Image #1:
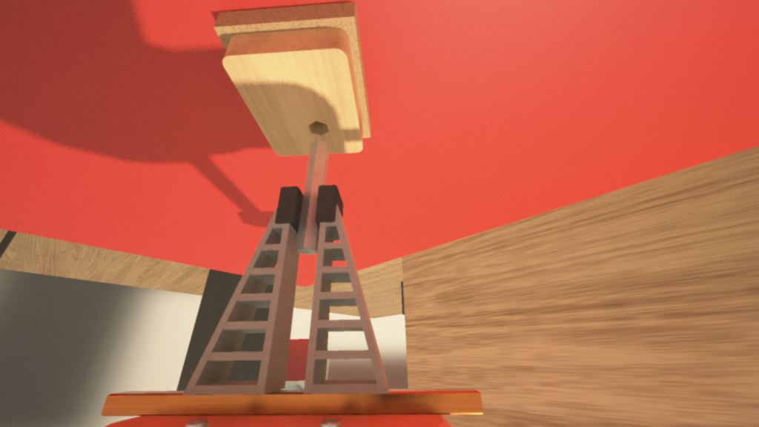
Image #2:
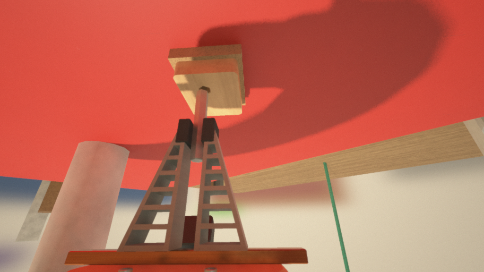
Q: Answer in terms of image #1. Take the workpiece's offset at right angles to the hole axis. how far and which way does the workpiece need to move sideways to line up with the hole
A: 1 mm left
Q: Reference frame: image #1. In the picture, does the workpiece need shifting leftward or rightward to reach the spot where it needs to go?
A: It needs shifting leftward.
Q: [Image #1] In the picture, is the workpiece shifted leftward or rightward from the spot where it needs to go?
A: It's shifted rightward.
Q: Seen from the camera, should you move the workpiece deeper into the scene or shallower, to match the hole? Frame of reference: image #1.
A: Shallower
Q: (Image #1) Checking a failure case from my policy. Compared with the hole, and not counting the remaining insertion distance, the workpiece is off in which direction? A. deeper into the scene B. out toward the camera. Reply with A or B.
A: A
